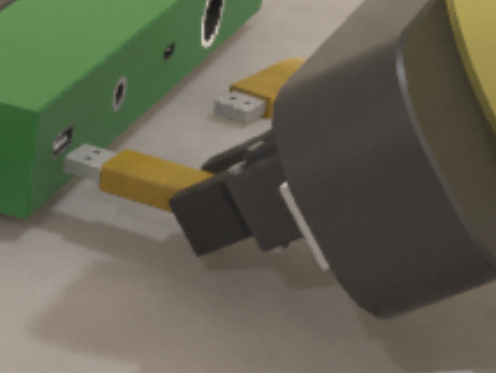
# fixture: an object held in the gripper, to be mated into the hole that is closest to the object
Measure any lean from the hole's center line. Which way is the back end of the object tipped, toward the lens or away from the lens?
Toward the lens

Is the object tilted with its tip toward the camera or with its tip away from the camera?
It's tilted 6° with its tip away from the camera.

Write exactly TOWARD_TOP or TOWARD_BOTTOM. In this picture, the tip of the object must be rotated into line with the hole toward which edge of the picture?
TOWARD_BOTTOM

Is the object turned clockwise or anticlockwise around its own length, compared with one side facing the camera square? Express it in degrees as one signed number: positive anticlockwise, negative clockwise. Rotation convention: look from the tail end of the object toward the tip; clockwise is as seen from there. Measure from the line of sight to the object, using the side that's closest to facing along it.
+25

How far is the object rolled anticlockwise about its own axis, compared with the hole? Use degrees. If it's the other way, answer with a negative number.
0
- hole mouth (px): [63, 141]
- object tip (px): [73, 157]
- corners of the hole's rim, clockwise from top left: [54, 140], [72, 125], [70, 142], [53, 157]
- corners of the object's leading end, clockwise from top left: [63, 156], [84, 142], [82, 158], [61, 171]
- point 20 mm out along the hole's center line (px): [131, 158]
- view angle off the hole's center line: 71°
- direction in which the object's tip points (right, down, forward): [-0.87, -0.28, 0.40]
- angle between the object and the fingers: 37°
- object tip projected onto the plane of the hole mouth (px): [62, 154]
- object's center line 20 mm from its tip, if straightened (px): [141, 174]
